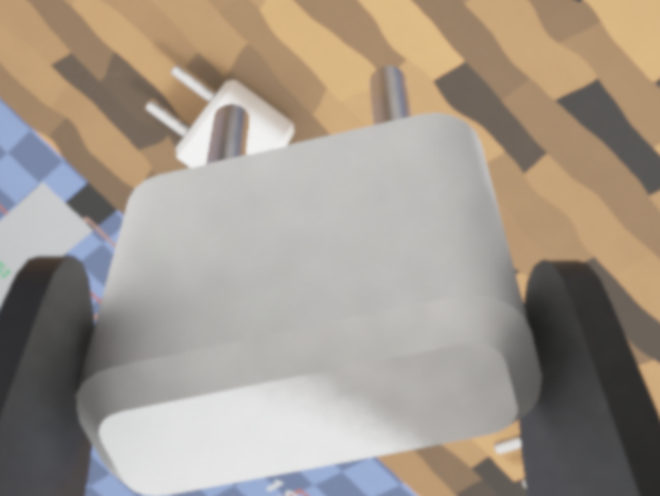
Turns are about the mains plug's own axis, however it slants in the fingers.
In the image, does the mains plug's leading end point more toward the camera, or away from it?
Away

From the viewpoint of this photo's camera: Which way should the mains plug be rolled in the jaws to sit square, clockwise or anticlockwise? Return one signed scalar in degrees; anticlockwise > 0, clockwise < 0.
-16

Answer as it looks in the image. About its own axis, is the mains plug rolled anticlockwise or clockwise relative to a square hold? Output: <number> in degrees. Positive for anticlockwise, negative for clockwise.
16

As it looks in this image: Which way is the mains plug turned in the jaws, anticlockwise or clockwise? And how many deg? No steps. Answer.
Anticlockwise, 16 degrees
